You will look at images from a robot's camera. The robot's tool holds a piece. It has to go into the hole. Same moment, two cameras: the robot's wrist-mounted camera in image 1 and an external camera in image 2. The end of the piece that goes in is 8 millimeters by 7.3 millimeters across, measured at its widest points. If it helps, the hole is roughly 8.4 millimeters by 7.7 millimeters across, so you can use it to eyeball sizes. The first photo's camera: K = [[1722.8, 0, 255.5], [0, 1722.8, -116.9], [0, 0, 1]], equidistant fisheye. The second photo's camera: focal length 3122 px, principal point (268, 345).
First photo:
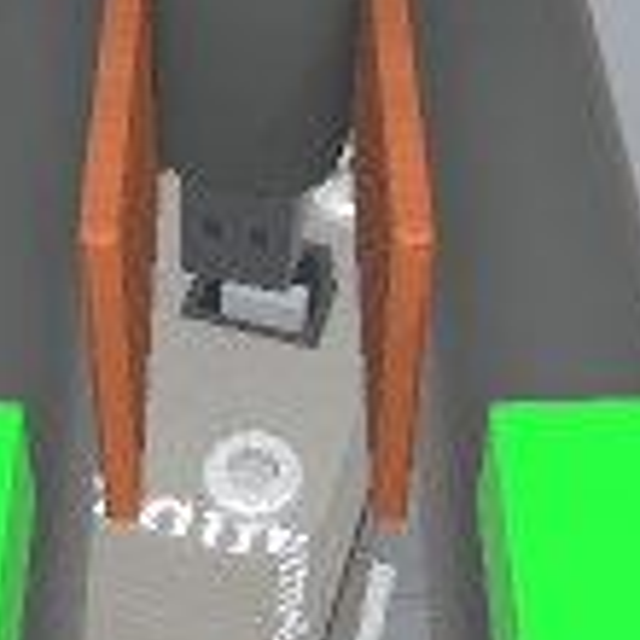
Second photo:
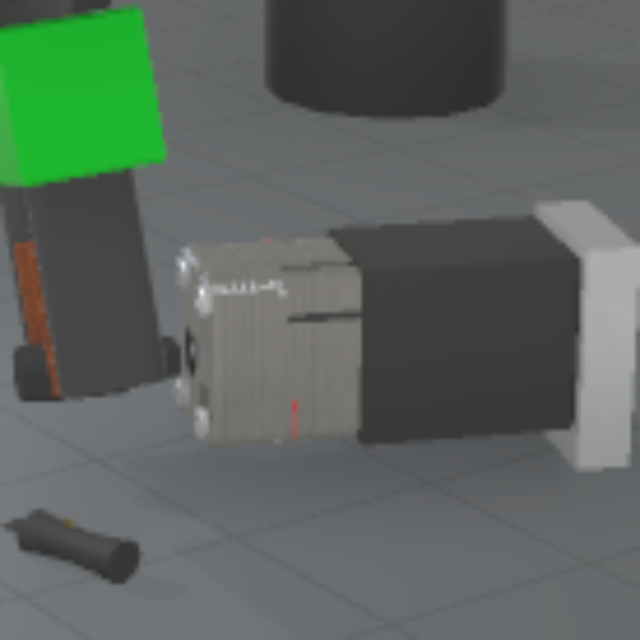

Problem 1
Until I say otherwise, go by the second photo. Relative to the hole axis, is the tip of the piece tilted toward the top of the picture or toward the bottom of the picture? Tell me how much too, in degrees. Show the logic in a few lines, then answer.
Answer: Tip at (177, 356)
30 mm back along its center line: (43, 372)
If it were straight, that would be at (42, 366)
The difference has a component of 5.5 px toward the bottom of the picture
At about 4.61 px/mm, that's 5.5 / 4.61 = 1.2 mm
Its back end leans asin(1.2 / 30) = 2° that way, so its tip points toward the top of the picture
So: Up, 2 degrees
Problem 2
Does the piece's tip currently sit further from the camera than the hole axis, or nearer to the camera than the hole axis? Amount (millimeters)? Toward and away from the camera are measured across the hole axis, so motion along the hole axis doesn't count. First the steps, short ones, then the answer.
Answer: The second photo: tip at (177, 356), hole at (190, 353)
The first photo: tip at (247, 249), hole at (265, 283)
Let g be the gap along the axis, d the offset away from the second photo's camera, and s the offset downward in the second photo
s ≈ 0.5 mm
In the second photo it looks 3.1 mm out along the axis: 0.98 g + 0.21 d = 3.1
In the first photo it looks -1.5 mm across the axis (right is positive): 0.99 d - 0.12 s = -1.5
Solving: g = 3.5 mm, d = -1.5 mm
So: Nearer, 1.5 mm
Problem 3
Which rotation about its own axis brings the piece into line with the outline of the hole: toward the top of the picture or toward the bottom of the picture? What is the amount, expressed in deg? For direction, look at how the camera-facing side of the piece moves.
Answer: Down, 1 degree
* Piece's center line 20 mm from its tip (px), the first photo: (255, 49)
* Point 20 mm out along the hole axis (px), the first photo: (276, 99)
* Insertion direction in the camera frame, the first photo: [-0.03, 0.78, 0.62]
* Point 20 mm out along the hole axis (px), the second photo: (102, 359)
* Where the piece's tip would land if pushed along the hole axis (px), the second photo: (192, 355)
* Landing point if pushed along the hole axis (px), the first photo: (245, 278)
